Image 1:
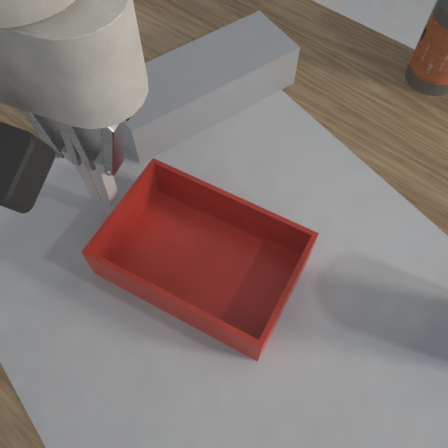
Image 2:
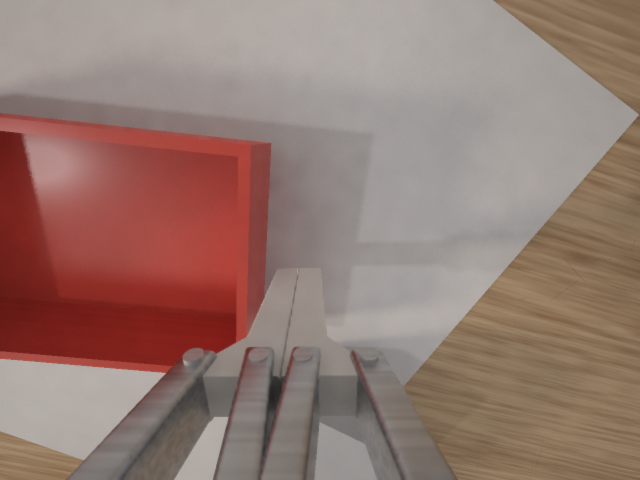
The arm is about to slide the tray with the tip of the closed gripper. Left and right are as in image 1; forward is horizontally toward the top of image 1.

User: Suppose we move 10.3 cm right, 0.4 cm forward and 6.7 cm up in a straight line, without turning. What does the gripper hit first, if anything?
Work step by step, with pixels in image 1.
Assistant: Path of the gripper's tip: [105, 195] to [236, 137]
Height above the table: 2.9 cm to 9.6 cm
After 1.3 cm, a finger hits the tray at [123, 196].
Answer: The tray
